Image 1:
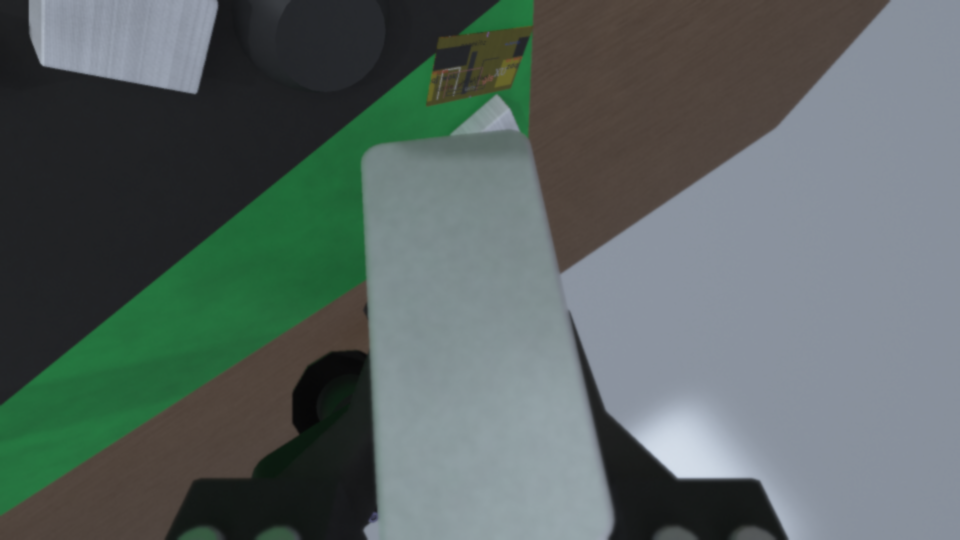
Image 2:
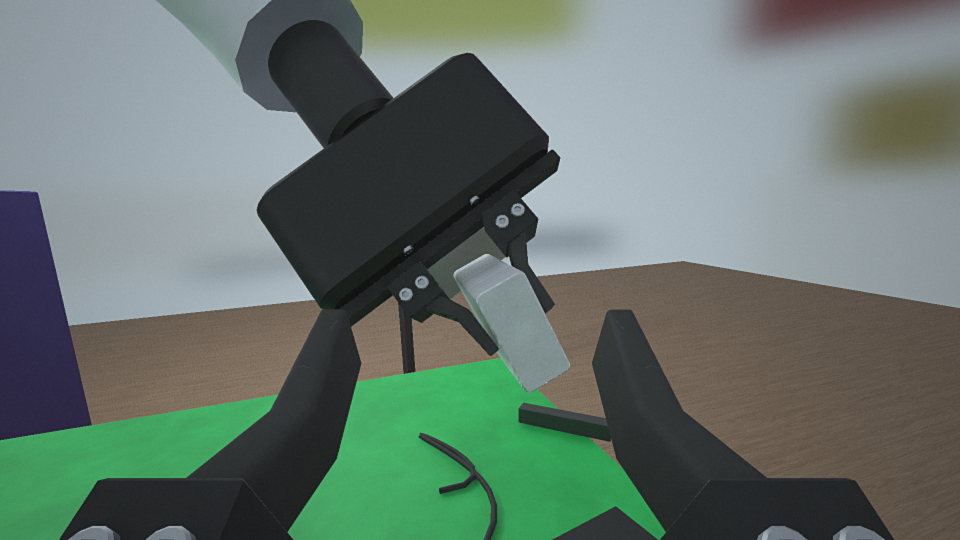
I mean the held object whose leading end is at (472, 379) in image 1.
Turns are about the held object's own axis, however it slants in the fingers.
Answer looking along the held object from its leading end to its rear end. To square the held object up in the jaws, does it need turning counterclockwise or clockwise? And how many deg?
Counterclockwise, 8°
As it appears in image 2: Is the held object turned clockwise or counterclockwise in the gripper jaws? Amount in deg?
Clockwise, 8°
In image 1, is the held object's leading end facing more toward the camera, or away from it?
Away
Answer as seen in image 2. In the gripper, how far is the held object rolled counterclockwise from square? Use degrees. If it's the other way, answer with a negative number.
-8
